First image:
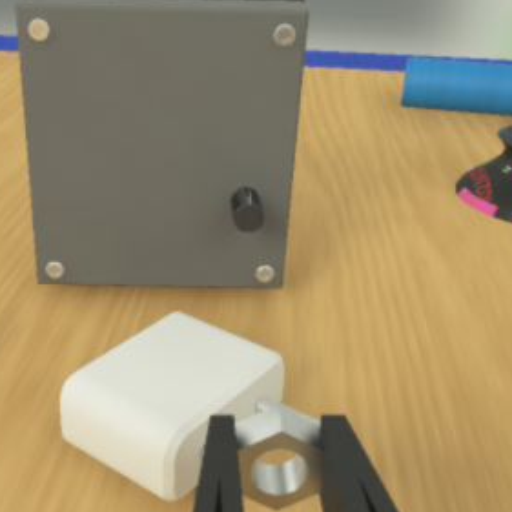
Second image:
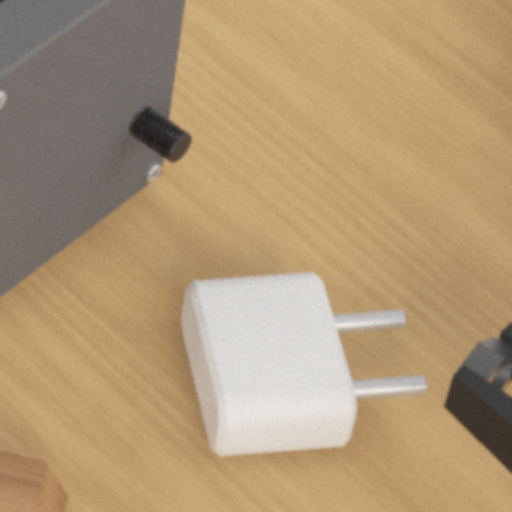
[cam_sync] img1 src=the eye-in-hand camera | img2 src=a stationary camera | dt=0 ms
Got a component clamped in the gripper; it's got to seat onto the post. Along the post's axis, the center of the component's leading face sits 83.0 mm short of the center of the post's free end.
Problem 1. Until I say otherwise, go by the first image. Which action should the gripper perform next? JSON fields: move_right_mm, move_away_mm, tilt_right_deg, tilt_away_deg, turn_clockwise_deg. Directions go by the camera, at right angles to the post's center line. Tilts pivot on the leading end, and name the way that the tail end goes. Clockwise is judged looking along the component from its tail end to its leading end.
{"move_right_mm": 2.5, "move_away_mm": -0.9, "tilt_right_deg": 0, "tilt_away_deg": 3, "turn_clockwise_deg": 0}
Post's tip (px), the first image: [249, 219]
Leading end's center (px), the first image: [274, 443]
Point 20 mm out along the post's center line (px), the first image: [255, 254]
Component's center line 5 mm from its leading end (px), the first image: [277, 464]
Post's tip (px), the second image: [181, 148]
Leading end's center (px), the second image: [473, 364]
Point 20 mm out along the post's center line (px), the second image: [249, 195]
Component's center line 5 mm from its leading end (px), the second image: [492, 376]
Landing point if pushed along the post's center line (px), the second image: [173, 158]
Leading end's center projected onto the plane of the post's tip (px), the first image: [239, 224]

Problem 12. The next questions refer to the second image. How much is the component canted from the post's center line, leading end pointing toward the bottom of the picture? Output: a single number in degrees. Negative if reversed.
1
